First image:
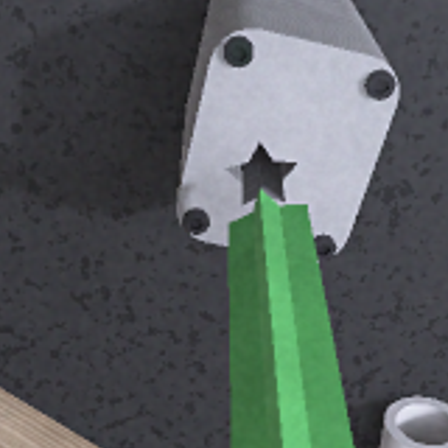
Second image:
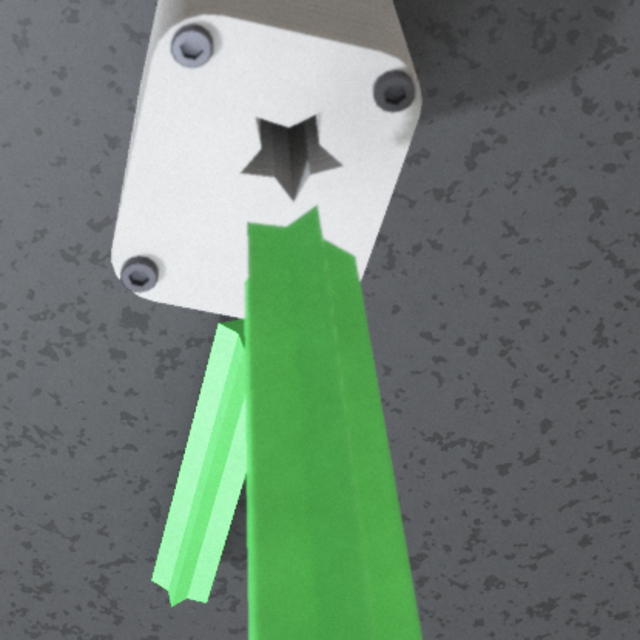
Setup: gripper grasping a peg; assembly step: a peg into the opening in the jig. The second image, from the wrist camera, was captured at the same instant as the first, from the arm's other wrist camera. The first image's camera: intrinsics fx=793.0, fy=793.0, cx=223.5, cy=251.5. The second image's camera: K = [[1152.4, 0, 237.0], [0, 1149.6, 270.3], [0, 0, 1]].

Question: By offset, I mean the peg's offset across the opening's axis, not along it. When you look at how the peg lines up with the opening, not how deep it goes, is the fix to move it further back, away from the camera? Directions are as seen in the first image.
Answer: Yes

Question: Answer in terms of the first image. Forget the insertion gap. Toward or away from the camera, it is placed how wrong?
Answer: Too much toward the camera

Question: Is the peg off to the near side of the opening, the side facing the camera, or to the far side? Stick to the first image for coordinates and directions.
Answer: near

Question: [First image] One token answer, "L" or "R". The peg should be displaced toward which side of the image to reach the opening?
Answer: L

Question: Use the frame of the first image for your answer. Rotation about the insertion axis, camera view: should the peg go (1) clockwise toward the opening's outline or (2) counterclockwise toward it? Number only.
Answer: 1
